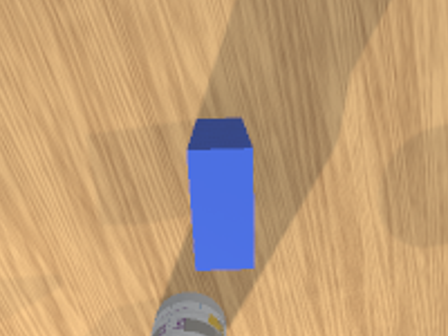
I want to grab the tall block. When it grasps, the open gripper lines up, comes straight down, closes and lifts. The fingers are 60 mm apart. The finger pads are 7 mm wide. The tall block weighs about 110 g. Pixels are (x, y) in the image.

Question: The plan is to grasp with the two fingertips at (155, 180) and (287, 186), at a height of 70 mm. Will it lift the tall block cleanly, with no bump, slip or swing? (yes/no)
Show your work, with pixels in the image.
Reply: Way in: clear.
The fingers overlap it by 35 mm from their tips.
Width at the pads: 25 mm
Once gripped, the pads press on it head-on.
Weight: about 110 g
Center of mass: (221, 184), 4 mm horizontally from the middle of where it's gripped
The pads can hold that.
Answer: yes
